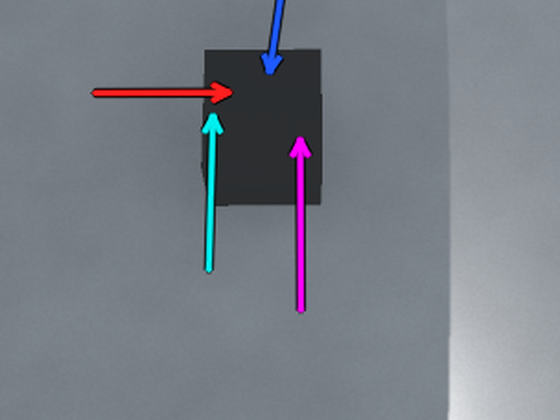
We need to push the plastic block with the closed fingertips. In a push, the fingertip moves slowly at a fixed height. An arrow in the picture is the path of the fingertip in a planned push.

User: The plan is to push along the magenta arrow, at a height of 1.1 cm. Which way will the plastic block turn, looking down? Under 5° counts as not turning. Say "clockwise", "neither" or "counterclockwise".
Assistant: counterclockwise
